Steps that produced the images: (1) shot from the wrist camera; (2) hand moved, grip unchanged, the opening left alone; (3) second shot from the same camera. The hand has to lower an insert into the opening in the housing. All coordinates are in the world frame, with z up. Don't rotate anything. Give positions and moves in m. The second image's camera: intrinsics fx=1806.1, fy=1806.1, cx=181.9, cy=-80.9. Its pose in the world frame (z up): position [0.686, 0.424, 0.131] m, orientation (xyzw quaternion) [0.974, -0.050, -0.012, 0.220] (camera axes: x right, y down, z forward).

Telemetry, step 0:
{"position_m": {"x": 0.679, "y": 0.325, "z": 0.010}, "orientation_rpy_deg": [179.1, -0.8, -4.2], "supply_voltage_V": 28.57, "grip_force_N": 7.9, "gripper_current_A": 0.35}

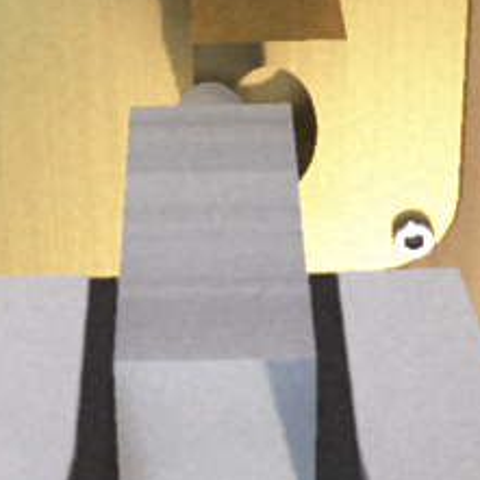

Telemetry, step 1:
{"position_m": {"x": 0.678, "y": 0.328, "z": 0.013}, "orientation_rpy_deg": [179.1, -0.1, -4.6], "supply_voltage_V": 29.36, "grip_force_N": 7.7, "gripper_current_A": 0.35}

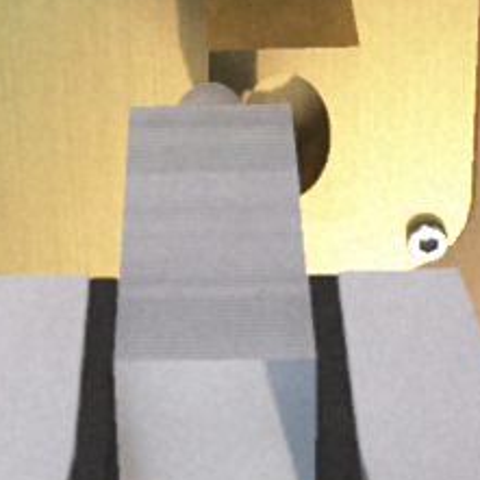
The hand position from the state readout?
{"x": 0.678, "y": 0.328, "z": 0.013}
